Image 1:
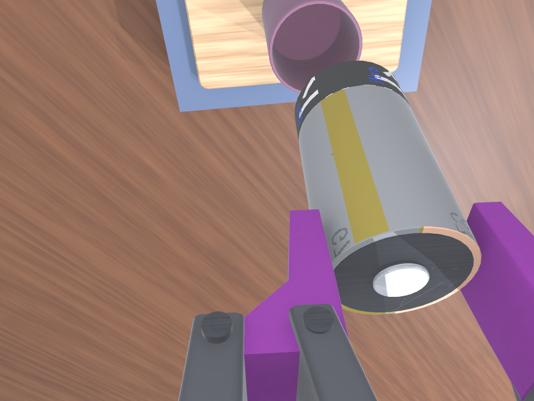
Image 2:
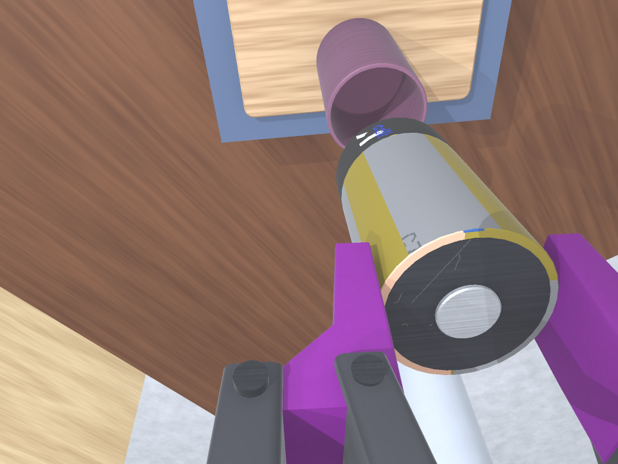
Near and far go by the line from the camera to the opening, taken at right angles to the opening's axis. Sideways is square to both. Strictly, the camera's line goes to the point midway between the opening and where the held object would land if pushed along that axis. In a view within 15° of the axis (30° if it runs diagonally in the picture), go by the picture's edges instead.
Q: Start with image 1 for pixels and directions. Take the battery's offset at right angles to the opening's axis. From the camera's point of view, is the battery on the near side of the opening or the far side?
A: The far side.
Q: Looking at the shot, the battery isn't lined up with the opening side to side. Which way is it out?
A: Right
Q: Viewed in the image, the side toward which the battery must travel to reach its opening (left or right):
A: Left
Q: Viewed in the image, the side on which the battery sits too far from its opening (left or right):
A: Right
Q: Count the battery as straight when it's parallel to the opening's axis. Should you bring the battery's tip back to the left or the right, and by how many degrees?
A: The left, 4°
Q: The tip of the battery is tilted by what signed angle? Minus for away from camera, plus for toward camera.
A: +7°
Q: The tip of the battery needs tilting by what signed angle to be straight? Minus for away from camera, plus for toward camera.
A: -7°
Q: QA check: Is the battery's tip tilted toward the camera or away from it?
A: The tip is tilted 7° toward the camera.
